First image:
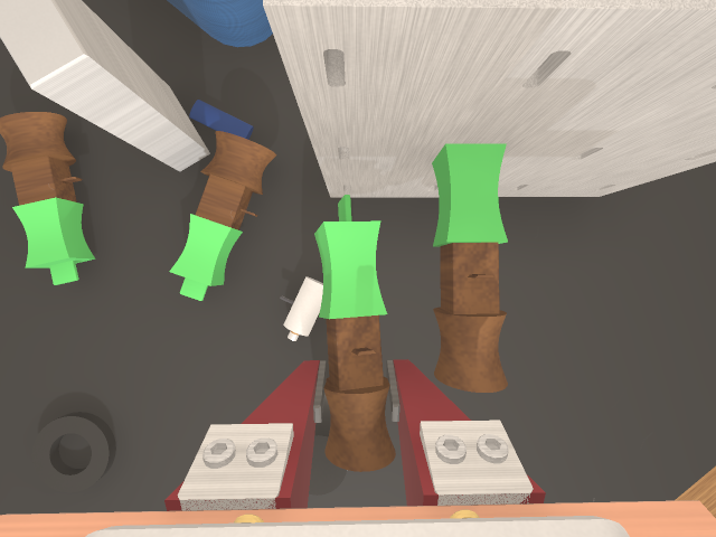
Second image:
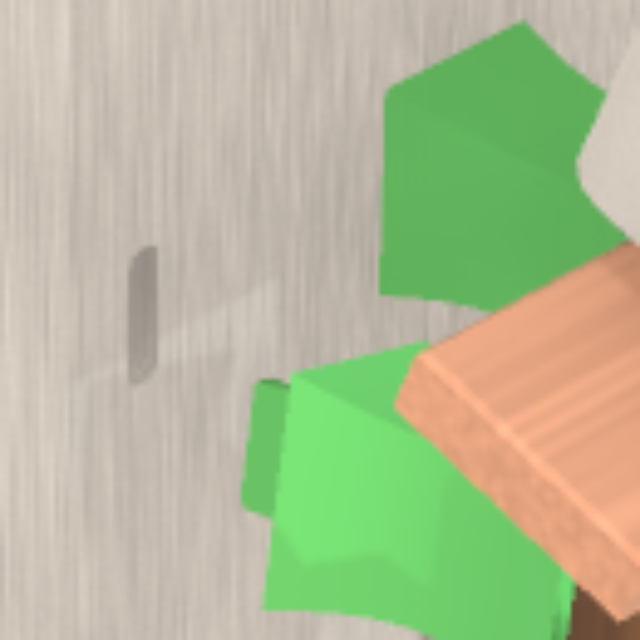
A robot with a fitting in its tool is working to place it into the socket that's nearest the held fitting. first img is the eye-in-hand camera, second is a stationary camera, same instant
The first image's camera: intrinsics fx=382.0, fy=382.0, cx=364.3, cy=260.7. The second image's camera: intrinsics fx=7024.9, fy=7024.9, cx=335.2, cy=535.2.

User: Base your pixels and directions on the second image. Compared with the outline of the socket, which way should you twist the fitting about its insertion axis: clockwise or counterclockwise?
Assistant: Twist it counterclockwise.
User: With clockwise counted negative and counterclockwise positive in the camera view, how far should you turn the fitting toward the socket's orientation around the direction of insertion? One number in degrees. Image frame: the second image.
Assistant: +14°
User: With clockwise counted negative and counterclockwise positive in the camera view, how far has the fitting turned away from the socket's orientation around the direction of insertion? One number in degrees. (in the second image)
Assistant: -14°
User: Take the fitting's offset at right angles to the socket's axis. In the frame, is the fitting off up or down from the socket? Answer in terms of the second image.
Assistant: down
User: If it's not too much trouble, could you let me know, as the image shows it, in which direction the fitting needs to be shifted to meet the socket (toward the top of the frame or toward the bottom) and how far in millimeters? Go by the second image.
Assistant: Toward the top of the frame, 5.1 mm
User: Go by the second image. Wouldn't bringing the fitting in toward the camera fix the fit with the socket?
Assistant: Yes
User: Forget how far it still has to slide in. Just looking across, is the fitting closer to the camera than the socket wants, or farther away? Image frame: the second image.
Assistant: farther away
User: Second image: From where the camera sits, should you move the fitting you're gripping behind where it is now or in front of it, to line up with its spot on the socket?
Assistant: In front
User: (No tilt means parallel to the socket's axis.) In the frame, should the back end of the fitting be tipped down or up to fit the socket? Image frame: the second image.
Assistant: down
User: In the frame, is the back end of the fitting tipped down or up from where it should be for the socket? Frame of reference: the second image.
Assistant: up
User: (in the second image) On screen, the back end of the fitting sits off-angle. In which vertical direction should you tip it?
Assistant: Down
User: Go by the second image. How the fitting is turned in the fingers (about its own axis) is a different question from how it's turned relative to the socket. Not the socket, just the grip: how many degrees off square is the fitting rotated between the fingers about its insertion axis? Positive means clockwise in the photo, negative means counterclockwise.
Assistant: 14°
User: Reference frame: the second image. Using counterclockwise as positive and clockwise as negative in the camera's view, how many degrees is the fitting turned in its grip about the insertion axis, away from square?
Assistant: -14°
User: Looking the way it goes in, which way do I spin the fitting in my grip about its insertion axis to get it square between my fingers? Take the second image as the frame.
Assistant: Counterclockwise
